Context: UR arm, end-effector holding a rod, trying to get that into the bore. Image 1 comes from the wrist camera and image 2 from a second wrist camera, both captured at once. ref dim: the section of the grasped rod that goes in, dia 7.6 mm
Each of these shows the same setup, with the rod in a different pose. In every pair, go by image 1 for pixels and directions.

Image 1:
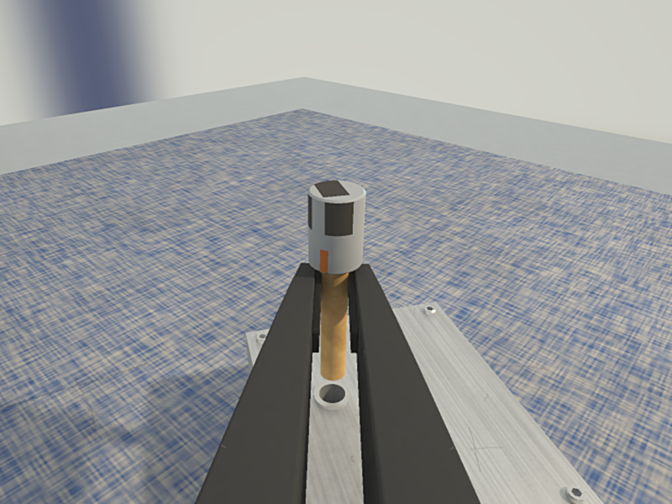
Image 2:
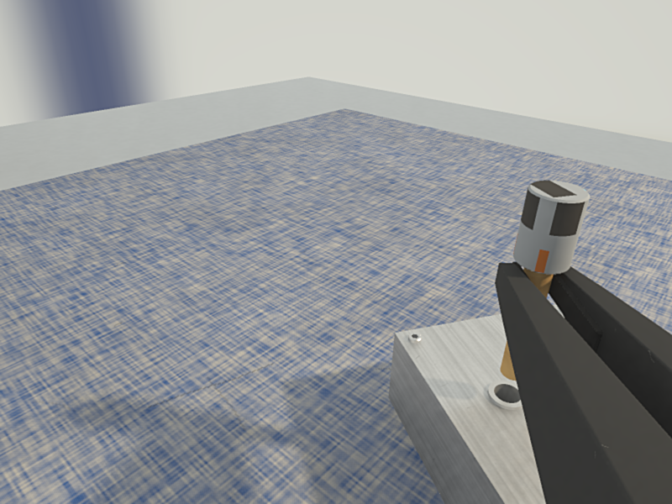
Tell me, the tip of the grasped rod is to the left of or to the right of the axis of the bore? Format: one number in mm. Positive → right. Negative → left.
0.0
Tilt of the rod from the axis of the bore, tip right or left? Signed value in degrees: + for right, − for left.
0.0
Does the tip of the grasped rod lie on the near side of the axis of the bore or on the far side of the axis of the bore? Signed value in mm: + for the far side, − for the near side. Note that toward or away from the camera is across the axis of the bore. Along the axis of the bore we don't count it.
0.0
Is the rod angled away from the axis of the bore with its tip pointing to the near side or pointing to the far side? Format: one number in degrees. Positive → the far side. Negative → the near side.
0.0
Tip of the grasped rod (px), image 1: [332, 373]
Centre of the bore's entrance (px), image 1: [332, 393]
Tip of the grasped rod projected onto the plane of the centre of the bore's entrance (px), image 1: [332, 393]

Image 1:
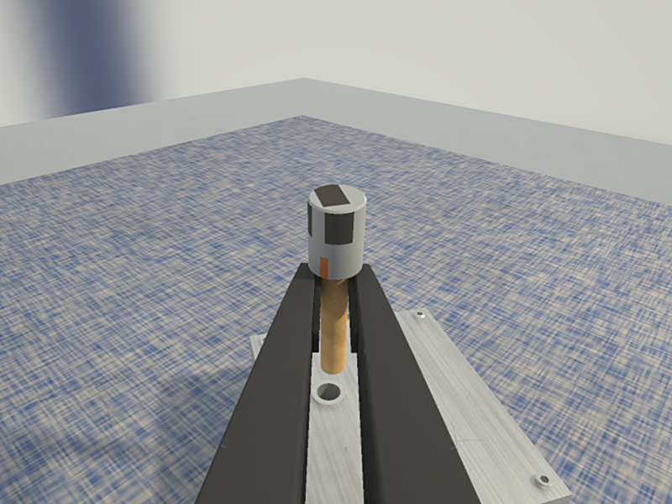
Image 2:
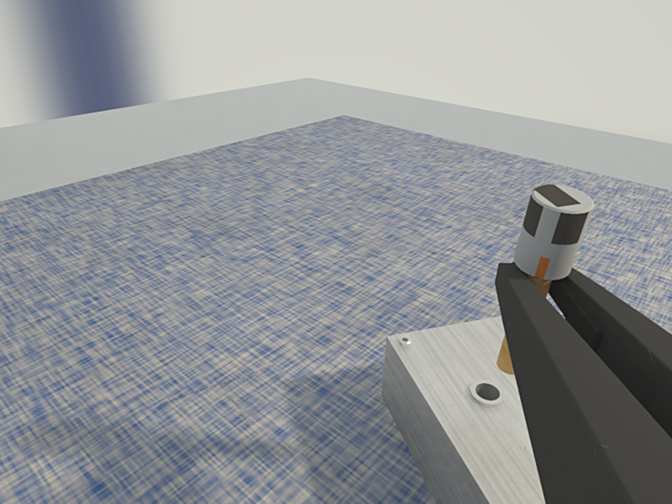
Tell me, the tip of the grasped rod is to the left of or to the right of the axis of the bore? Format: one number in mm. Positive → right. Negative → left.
+1.1
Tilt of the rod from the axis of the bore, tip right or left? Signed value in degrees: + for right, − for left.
-0.2
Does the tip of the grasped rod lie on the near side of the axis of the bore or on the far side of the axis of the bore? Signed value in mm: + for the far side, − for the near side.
-8.8
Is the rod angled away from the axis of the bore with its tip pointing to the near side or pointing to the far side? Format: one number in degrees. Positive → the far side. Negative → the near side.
+6.1
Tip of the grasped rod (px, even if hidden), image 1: [332, 366]
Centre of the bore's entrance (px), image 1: [328, 391]
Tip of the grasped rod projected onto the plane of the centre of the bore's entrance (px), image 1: [331, 411]

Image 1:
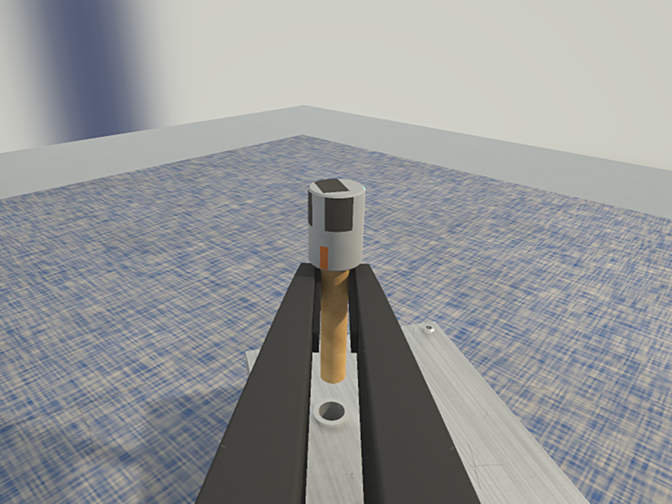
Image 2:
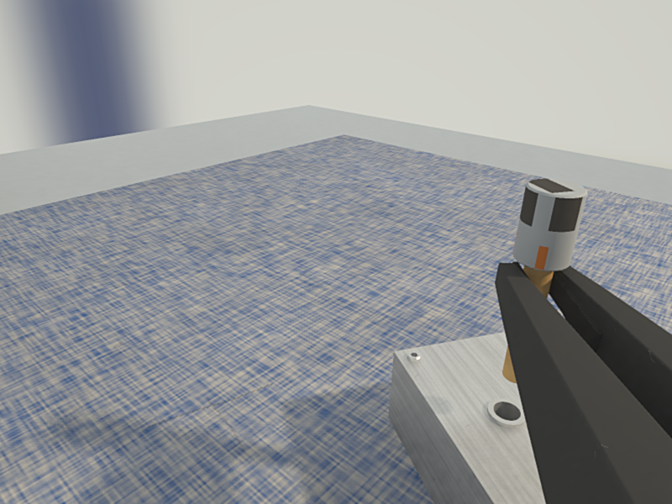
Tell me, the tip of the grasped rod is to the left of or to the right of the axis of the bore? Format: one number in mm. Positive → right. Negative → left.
+0.1
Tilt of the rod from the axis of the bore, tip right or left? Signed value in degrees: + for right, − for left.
+0.1
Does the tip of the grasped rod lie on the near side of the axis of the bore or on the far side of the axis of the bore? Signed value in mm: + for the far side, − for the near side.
+0.1
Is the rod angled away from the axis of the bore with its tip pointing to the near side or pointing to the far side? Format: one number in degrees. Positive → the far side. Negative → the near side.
-0.2
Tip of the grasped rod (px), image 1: [332, 376]
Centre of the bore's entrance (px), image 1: [331, 410]
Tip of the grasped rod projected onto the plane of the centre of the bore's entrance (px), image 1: [332, 410]

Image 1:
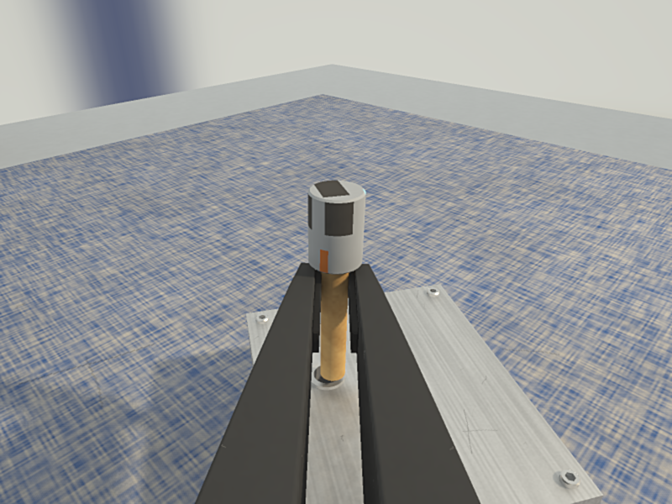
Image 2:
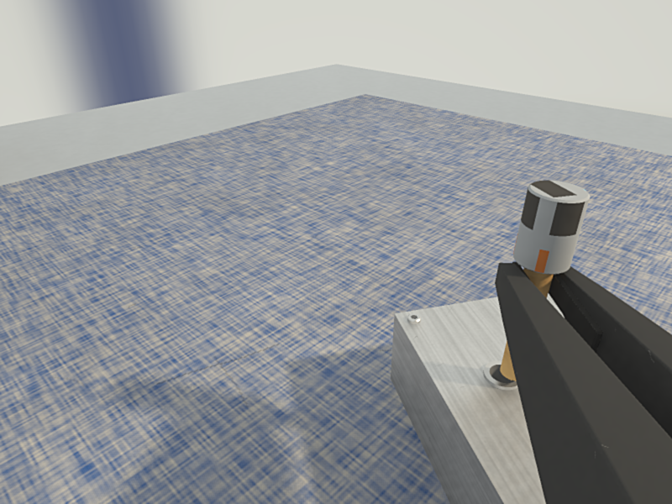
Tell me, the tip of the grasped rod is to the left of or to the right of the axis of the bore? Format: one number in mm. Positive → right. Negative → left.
+1.8
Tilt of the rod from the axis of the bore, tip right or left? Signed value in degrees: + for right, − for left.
-1.7
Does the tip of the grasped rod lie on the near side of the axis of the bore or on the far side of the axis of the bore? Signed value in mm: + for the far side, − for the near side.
-2.5
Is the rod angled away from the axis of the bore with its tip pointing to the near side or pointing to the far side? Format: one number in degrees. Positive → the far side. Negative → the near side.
-1.3
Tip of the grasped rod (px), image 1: [332, 373]
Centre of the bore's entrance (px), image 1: [326, 373]
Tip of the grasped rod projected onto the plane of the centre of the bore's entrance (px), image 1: [332, 379]

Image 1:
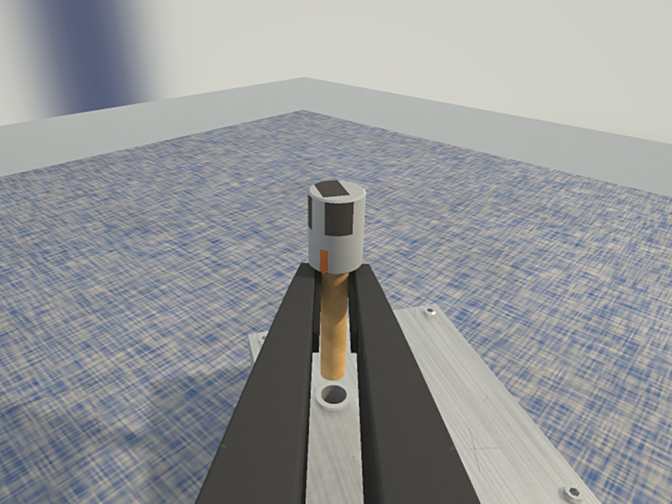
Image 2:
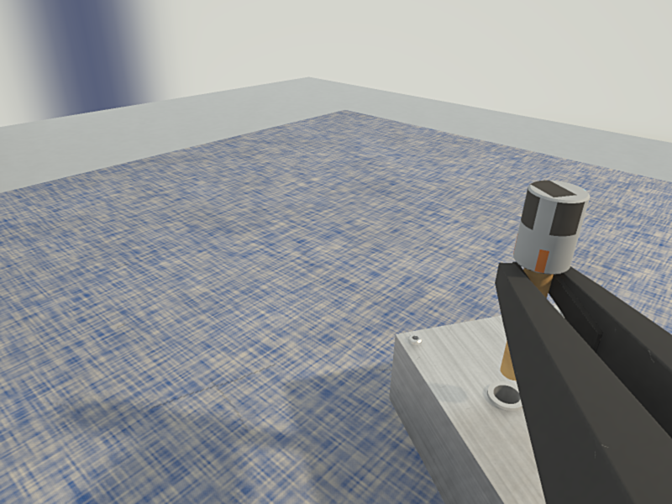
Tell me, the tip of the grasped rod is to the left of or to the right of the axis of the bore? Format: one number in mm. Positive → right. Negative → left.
-0.5
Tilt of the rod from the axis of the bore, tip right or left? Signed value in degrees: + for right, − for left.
0.0
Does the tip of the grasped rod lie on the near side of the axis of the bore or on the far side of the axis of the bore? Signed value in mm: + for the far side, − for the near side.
-1.5
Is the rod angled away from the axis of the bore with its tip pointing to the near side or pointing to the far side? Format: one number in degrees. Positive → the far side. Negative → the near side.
0.0
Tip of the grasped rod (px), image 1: [332, 373]
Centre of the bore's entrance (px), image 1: [333, 394]
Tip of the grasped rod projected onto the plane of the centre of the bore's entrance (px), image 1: [332, 397]
